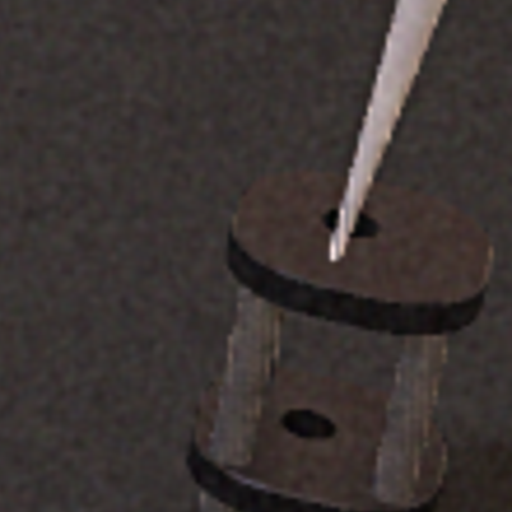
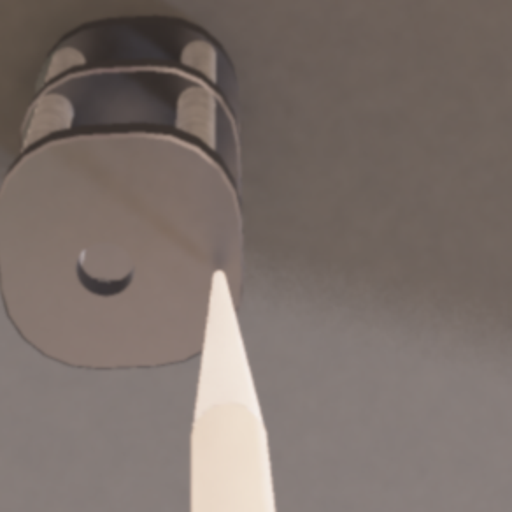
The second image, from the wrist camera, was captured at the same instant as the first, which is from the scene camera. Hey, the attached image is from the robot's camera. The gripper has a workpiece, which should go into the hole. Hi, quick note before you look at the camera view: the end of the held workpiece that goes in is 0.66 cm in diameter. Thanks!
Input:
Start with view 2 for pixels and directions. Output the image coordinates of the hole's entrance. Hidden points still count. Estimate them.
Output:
(105, 269)
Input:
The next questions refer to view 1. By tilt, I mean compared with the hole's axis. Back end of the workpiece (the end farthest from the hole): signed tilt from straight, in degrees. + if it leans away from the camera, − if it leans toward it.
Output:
-2°
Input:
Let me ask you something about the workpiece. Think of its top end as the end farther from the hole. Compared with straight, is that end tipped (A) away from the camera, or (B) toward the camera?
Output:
B
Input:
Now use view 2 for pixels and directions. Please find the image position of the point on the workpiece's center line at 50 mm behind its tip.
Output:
(228, 430)
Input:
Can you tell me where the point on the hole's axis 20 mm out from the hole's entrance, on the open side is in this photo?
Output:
(94, 338)
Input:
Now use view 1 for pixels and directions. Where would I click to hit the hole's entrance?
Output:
(350, 223)
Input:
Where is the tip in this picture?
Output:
(333, 258)
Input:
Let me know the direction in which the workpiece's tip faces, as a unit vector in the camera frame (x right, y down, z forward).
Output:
[-0.22, 0.87, 0.44]
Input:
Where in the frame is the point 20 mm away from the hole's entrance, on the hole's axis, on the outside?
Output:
(382, 73)
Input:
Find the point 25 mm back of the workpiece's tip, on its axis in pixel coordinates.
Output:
(397, 71)
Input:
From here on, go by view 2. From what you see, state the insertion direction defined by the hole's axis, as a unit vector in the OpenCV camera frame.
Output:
[0.02, -0.40, 0.92]
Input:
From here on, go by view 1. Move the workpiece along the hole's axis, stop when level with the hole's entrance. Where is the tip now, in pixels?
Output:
(330, 273)
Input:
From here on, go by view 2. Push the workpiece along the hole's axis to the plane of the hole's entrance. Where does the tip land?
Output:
(219, 269)
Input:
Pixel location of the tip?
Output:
(219, 276)
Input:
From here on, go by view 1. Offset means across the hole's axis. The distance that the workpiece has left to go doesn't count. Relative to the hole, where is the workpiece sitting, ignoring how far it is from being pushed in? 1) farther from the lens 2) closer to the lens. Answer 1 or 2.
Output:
2
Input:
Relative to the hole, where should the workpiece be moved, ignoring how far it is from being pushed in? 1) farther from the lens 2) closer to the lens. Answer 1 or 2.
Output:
1
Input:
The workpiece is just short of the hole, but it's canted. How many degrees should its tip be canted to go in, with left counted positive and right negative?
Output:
-6°
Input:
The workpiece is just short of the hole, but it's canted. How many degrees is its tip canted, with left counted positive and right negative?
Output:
+6°
